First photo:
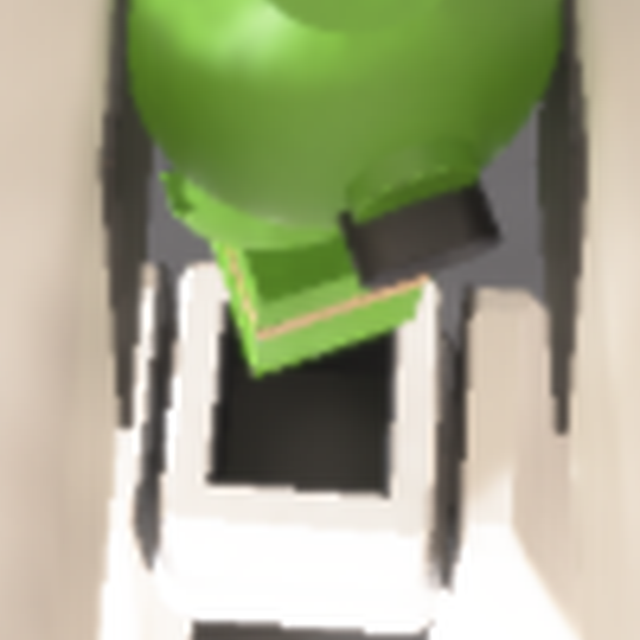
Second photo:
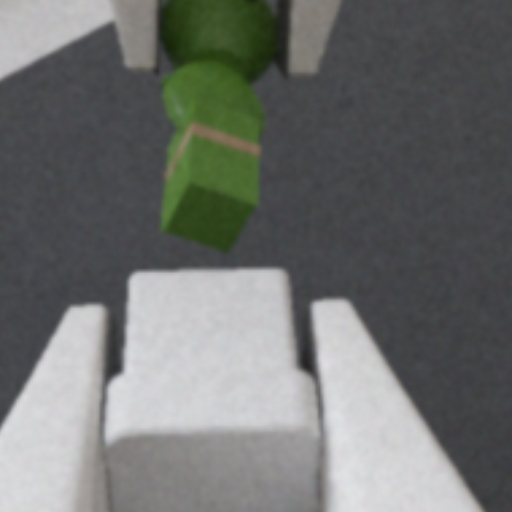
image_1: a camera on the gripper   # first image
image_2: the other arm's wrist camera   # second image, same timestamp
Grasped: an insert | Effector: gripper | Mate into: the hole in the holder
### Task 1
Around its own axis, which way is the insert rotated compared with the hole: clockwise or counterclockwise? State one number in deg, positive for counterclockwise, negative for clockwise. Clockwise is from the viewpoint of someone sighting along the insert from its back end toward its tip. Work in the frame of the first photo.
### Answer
+23

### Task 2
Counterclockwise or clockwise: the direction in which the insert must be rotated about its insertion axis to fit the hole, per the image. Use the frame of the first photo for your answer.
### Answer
clockwise

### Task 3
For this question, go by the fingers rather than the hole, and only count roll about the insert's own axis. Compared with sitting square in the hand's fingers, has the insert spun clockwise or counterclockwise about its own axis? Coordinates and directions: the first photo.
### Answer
counterclockwise

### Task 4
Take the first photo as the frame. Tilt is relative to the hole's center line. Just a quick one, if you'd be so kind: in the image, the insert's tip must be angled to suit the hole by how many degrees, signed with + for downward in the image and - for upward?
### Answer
+3°

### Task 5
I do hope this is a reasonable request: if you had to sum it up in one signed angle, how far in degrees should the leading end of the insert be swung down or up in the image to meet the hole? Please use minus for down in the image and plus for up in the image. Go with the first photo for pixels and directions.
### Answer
-3°

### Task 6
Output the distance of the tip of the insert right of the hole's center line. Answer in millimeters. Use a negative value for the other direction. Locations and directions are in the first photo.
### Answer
+0.3

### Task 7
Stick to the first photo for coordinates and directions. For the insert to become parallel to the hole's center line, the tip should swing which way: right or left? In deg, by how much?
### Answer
right, 3 degrees

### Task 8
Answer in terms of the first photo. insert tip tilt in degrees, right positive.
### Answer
-3

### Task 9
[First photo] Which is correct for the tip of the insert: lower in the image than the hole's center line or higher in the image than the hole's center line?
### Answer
higher

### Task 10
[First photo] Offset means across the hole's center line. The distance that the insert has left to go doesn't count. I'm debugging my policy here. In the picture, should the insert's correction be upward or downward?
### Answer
Downward
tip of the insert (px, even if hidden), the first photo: [306, 269]
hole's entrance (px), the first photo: [304, 397]
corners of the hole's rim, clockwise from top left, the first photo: [227, 306], [395, 318], [385, 491], [211, 479]
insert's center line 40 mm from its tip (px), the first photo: [339, 62]
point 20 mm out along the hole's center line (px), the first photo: [301, 314]
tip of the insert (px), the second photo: [209, 218]
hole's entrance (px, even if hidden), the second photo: [210, 325]
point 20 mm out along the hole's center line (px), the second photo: [207, 215]
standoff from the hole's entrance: 22.0 mm
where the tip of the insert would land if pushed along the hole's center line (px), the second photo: [211, 339]
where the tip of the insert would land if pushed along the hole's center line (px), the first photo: [310, 364]

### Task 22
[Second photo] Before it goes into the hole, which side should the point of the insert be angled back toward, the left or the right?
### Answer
It should be angled back toward the right.

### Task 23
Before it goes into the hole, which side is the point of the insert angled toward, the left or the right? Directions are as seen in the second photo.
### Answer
It's angled toward the left.
